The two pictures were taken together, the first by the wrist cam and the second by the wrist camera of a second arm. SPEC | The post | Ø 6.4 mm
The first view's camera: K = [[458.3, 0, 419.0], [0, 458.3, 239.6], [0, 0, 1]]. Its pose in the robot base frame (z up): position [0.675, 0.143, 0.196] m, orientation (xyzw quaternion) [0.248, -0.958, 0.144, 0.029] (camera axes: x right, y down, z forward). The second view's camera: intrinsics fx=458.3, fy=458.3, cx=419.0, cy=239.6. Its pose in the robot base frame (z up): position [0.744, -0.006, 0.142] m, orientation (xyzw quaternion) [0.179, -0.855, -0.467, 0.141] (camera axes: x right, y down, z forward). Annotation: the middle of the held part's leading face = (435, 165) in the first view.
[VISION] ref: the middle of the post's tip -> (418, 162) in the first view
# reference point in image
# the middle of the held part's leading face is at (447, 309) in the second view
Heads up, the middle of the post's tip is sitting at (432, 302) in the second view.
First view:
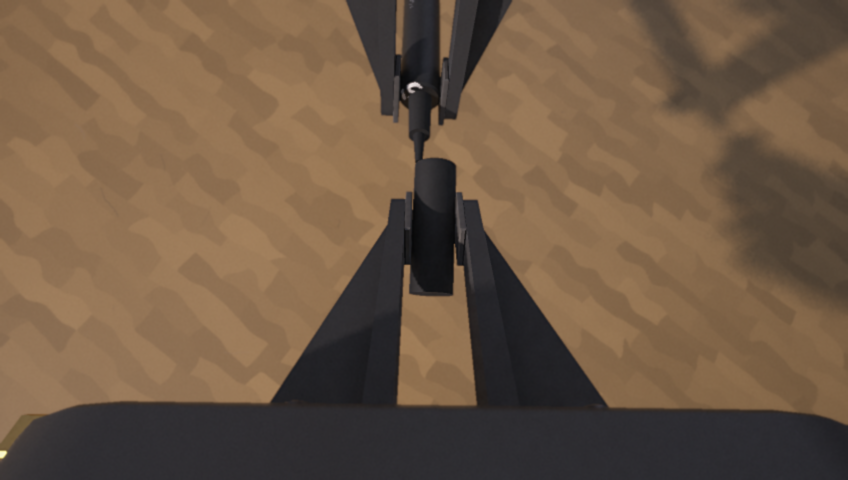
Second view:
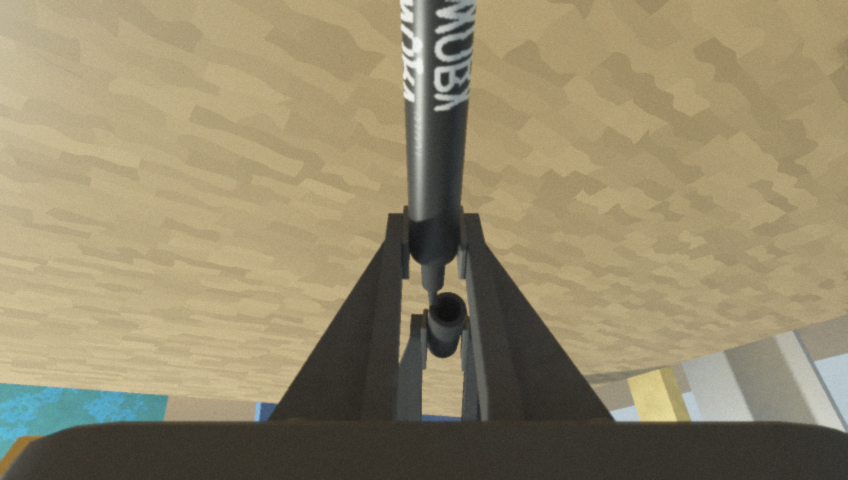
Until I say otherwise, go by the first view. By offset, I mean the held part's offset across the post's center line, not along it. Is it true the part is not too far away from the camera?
Yes

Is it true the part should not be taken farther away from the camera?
No

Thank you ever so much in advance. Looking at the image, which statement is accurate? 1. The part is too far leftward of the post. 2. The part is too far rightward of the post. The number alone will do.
2

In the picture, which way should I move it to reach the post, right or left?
left

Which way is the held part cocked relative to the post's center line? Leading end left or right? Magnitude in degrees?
right, 2°

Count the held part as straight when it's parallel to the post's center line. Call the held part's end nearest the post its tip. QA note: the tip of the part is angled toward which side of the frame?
Right

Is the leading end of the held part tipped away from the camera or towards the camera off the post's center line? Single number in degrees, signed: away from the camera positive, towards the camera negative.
-14

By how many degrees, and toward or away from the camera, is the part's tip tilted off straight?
14 degrees, toward the camera.
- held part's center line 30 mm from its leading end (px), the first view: (431, 286)
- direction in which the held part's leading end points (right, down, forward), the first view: [0.04, -0.97, 0.22]
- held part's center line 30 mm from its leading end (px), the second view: (442, 341)
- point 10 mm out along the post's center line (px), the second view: (432, 322)
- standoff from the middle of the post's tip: 2 mm
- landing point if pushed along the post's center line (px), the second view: (448, 305)
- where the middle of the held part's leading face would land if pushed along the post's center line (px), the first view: (435, 160)
